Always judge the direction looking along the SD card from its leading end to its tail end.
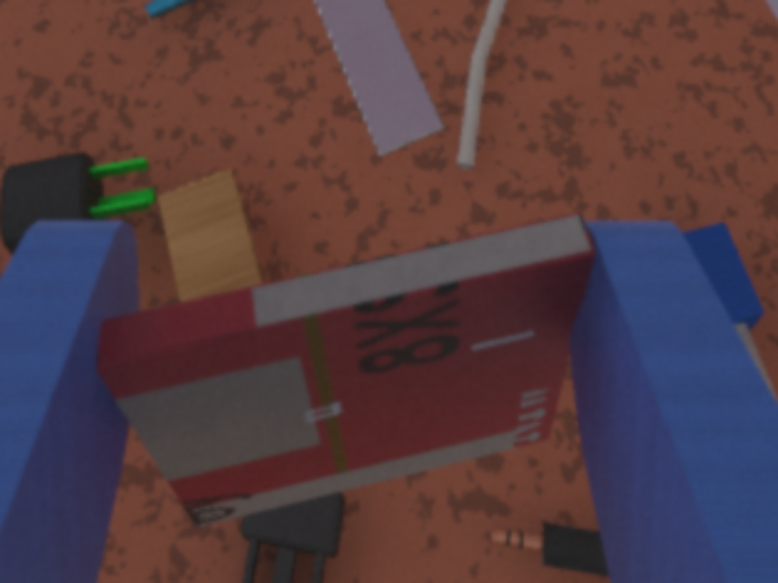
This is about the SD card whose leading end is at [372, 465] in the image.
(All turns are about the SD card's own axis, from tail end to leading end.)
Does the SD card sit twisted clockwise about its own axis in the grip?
yes
